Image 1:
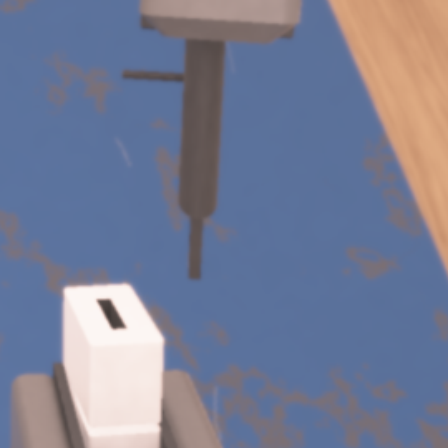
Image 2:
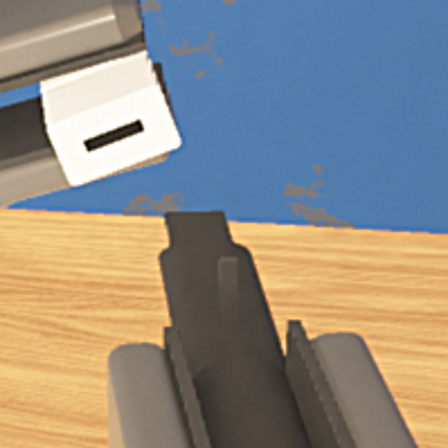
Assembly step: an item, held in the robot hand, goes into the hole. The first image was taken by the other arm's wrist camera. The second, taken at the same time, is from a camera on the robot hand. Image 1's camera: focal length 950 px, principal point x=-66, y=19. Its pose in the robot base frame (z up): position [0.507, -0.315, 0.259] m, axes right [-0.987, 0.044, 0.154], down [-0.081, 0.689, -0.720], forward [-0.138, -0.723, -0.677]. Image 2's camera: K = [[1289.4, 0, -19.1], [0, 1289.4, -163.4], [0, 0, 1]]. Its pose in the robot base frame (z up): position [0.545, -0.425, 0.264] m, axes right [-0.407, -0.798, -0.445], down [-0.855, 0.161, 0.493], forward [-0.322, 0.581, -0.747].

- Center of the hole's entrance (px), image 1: x=111, y=313
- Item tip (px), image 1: x=194, y=266
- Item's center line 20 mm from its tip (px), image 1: x=203, y=71
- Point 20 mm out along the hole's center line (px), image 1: x=115, y=108
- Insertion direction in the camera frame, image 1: [0.02, 0.98, 0.18]
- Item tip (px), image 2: x=194, y=216
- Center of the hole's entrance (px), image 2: x=114, y=135
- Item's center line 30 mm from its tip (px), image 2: x=251, y=433
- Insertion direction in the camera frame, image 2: [-0.02, -0.22, 0.98]
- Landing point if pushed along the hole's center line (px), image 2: x=190, y=204
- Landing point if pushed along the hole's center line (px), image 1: x=193, y=287

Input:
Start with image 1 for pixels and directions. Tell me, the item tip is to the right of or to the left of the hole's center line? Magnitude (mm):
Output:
Right, 7.7 mm

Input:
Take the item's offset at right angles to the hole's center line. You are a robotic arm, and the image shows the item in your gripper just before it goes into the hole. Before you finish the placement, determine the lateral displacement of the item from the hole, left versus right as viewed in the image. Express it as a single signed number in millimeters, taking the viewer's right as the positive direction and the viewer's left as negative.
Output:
+7.7 mm

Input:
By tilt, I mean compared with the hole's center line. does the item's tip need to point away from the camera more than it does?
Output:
no

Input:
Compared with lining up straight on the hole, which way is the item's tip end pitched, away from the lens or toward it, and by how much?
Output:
Away from the lens, 2°

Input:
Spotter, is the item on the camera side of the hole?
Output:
No

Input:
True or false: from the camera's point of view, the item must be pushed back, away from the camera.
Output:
False

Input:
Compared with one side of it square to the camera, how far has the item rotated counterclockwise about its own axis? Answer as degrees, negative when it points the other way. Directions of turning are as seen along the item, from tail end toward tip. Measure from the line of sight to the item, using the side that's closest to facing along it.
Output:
+1

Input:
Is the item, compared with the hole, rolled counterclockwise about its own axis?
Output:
No
